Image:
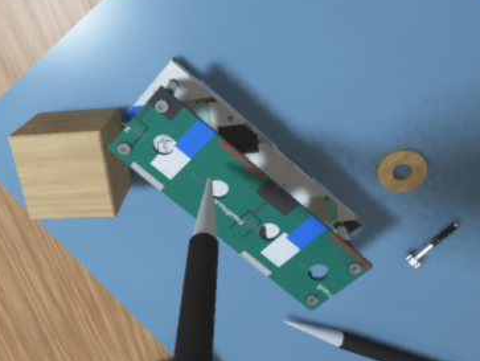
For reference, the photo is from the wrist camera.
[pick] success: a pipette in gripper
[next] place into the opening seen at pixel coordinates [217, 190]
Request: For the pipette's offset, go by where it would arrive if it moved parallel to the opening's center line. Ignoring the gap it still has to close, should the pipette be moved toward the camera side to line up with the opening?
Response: No

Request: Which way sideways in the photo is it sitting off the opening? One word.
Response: left

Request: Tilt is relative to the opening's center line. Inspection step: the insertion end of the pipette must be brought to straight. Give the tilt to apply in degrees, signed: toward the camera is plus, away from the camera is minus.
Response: -11°

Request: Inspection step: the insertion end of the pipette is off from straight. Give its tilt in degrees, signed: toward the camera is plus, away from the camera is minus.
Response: 11°
